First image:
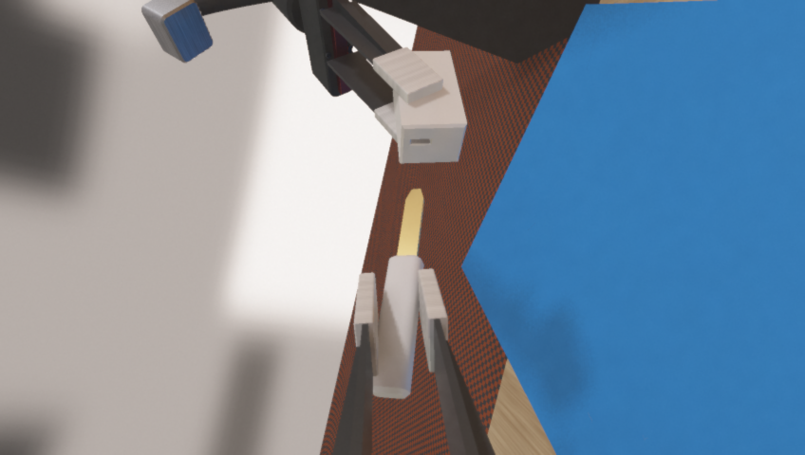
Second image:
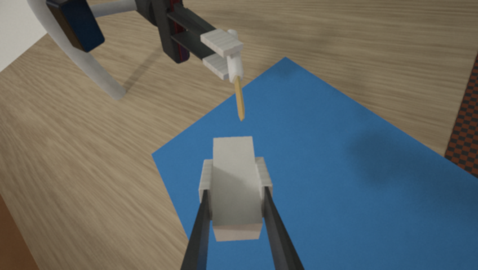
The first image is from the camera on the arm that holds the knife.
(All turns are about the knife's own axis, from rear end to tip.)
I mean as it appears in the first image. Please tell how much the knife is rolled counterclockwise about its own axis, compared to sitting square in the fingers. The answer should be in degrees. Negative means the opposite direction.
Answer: 15
